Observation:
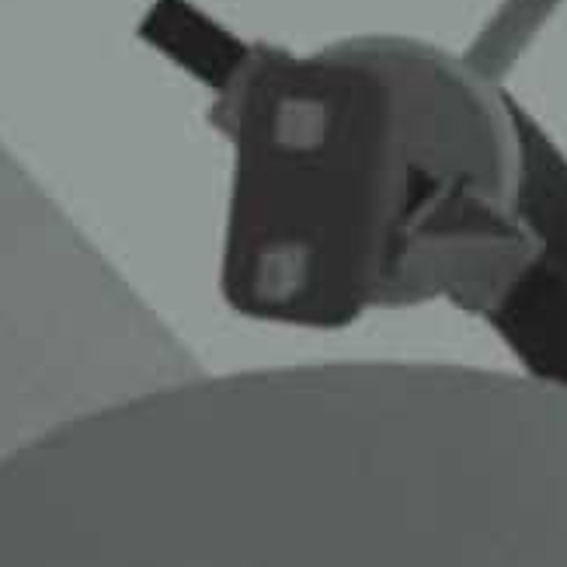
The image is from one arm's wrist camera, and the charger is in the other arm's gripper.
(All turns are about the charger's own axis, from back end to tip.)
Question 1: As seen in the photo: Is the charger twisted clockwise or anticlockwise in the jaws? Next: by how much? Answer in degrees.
anticlockwise, 28°
